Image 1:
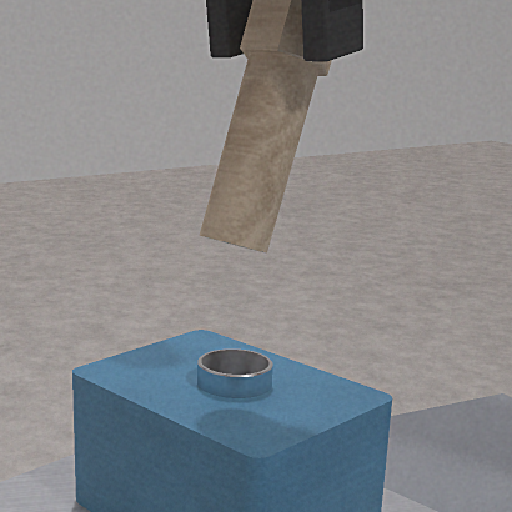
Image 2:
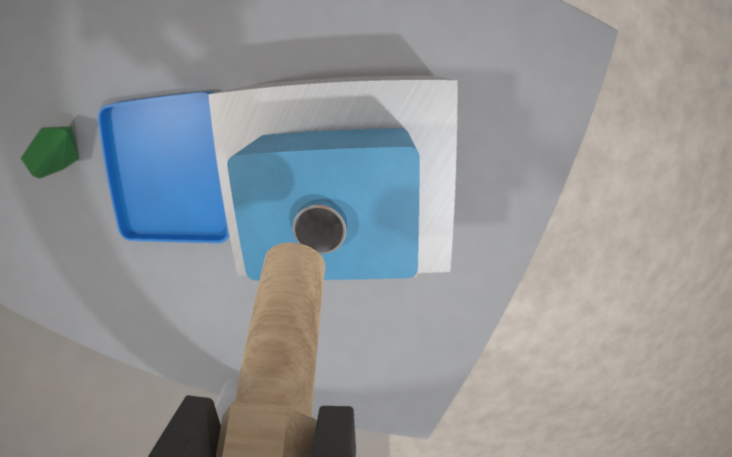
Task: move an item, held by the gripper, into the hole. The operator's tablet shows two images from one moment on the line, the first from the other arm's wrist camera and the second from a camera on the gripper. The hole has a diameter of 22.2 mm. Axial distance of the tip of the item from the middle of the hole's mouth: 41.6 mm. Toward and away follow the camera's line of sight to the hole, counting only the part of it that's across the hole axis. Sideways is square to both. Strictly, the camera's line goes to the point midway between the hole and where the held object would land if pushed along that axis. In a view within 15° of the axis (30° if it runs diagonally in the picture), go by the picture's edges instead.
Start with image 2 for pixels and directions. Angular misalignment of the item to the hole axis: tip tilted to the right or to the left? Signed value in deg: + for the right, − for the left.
-7
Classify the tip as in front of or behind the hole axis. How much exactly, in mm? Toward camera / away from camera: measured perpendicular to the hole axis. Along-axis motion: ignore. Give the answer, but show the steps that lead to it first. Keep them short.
Image 2: tip at (294, 263), hole at (319, 230)
Image 1: tip at (232, 244), hole at (235, 361)
Let g be the gap along the axis, d the offset away from image 2's camera, and s the offset to the right in image 2
s ≈ -4.9 mm
In image 2 it looks 13.7 mm out along the axis: 0.43 g + 0.9 d + 0.03 s = 13.7
In image 1 it looks 36.3 mm out along the axis: 0.93 g + 0.16 d + 0.33 s = 36.3
Solving: g = 41.5 mm, d = -4.5 mm
=> In front, 4.5 mm
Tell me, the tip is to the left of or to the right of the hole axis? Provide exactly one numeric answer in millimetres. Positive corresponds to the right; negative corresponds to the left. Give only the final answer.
-4.9
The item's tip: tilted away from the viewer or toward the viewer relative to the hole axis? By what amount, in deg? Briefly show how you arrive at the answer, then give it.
If it were straight, the item would be seen about 31° from end-on
It's seen about 50° from end-on
Its tail end leans 50 - 31 = 19° away from the viewer, so its tip points toward the viewer
=> Toward, 19°
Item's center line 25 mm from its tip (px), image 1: (255, 165)
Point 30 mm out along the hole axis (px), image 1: (238, 274)
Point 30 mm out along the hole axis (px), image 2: (309, 262)
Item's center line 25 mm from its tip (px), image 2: (285, 324)
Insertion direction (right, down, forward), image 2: [0.02, -0.41, 0.91]
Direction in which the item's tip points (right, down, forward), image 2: [0.01, -0.70, 0.72]
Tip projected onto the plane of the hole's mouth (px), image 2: (311, 218)
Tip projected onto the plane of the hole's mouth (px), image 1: (228, 368)
